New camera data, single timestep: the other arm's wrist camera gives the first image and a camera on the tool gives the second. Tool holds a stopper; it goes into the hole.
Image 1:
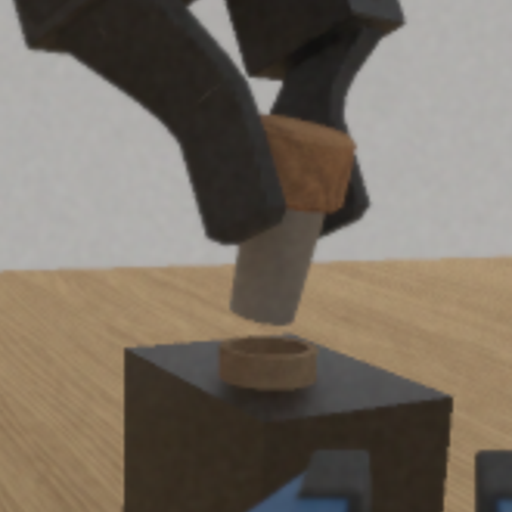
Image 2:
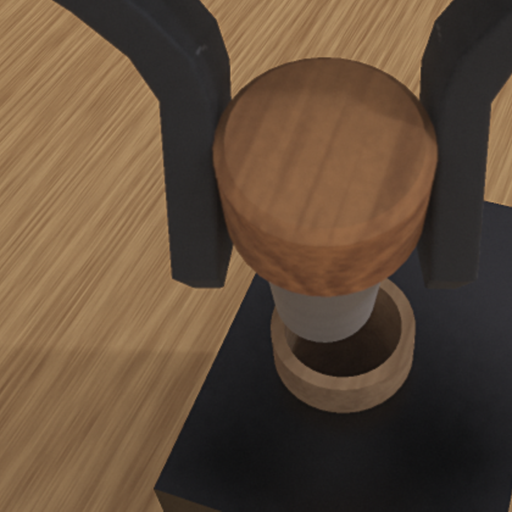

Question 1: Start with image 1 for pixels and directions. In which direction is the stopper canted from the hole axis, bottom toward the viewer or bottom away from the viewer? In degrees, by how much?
away, 6 degrees

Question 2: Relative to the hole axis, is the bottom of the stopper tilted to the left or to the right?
left

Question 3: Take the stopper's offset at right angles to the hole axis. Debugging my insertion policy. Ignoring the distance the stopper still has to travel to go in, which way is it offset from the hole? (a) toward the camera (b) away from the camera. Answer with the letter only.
a

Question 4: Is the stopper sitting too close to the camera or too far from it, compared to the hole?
Too close
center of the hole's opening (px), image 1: (268, 346)
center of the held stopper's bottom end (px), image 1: (261, 313)
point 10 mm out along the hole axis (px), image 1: (271, 289)
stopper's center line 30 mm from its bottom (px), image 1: (300, 138)
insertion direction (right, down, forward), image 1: [-0.05, 0.96, 0.26]
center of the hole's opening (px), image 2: (342, 324)
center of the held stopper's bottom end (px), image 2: (324, 294)
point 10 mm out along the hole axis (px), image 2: (342, 275)
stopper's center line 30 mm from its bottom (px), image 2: (325, 152)
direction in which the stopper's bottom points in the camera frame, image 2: [-0.01, 0.50, 0.86]
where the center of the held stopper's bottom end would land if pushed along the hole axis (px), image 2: (325, 323)
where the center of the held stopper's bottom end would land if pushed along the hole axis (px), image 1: (260, 347)
